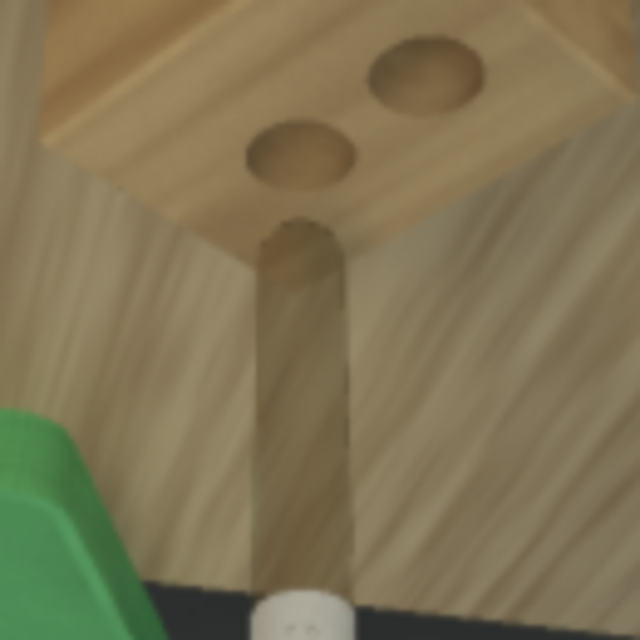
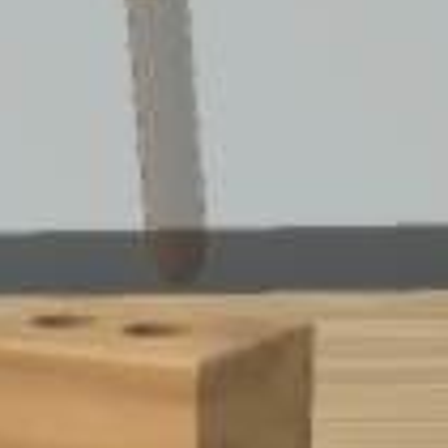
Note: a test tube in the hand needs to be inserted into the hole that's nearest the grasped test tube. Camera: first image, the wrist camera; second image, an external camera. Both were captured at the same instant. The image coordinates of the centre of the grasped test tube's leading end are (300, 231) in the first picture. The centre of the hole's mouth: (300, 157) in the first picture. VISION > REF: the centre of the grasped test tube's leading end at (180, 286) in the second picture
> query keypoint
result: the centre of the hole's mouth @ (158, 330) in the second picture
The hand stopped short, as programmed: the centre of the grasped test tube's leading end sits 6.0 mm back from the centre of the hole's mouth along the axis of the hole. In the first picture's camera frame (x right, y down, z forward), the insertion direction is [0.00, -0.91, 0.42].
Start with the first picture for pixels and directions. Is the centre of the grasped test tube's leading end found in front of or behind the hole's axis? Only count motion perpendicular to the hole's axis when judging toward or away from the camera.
behind

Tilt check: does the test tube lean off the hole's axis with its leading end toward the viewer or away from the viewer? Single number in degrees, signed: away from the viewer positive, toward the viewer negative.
6

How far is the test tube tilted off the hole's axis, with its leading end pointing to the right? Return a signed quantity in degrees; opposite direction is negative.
0

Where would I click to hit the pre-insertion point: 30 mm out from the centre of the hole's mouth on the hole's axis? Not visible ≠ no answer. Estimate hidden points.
(303, 440)

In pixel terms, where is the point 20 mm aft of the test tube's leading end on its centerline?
(301, 406)

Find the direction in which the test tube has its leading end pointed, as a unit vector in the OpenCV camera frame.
[0.00, -0.86, 0.51]

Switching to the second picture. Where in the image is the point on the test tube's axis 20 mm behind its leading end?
(169, 143)

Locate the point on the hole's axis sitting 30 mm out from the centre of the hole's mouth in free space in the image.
(161, 113)

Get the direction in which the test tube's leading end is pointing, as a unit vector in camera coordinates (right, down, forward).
[0.14, 0.94, 0.31]

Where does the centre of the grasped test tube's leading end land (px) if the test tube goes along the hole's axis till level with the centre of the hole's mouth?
(180, 329)

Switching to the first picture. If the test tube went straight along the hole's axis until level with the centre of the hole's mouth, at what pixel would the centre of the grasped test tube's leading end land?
(300, 178)

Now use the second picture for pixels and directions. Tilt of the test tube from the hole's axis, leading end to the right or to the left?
right
